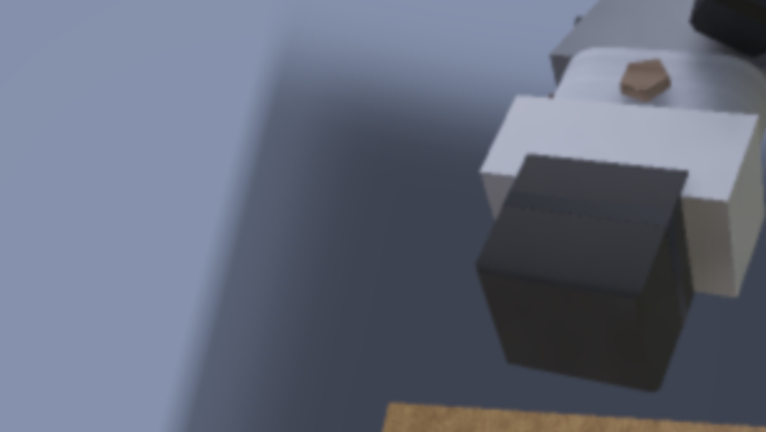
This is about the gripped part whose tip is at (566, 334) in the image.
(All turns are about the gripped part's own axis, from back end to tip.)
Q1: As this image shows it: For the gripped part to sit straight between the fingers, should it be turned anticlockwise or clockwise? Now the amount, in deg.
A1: 30.3° clockwise
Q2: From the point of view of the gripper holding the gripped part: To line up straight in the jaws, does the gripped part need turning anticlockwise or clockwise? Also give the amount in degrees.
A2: 30.3° anticlockwise
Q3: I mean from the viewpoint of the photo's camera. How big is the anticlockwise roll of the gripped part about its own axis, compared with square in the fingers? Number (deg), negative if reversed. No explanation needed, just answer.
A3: 30.3
